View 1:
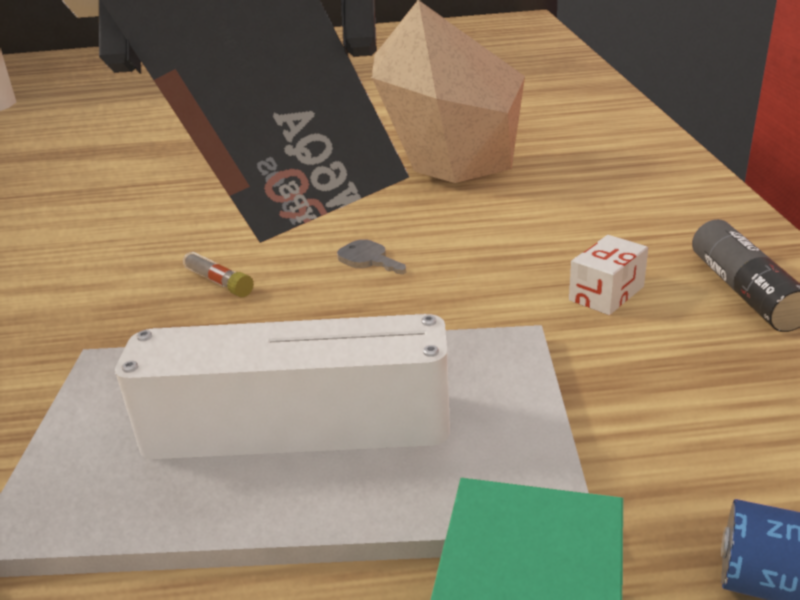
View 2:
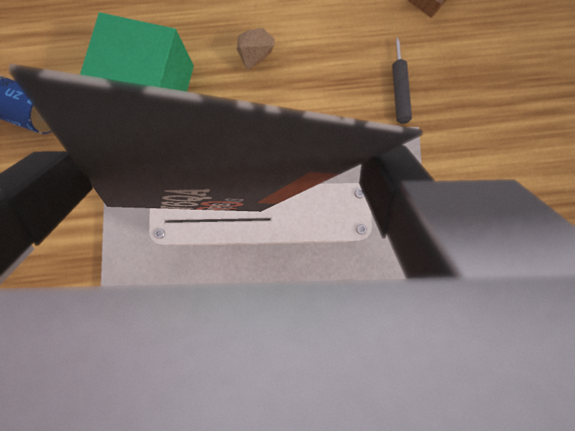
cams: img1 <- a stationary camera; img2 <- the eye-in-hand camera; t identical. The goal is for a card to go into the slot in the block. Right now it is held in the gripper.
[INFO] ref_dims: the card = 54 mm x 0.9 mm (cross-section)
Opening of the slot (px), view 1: (347, 336)
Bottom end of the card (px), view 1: (333, 210)
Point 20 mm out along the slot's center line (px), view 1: (341, 287)
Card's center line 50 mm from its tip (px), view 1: (251, 70)
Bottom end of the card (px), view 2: (190, 208)
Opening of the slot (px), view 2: (217, 220)
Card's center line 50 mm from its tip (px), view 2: (215, 174)
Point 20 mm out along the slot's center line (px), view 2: (208, 216)
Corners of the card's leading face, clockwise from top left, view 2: (111, 204), (257, 209), (257, 211), (111, 207)
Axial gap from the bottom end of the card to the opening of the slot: 49 mm
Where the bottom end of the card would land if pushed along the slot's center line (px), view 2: (217, 220)
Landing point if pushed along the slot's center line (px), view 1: (347, 336)
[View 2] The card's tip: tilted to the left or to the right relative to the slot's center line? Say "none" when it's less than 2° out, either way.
Left
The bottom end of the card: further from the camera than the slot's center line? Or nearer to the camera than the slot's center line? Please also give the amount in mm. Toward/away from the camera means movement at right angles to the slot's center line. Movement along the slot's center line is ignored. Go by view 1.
0 mm
